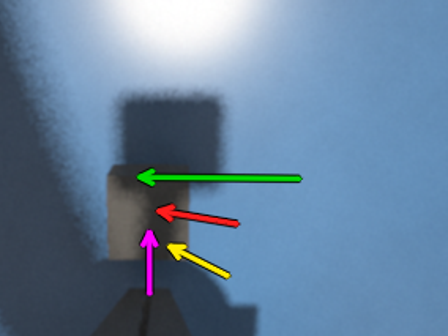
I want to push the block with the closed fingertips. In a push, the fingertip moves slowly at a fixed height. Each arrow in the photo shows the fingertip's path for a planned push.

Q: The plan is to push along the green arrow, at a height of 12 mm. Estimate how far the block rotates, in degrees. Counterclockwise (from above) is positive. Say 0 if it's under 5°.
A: 51
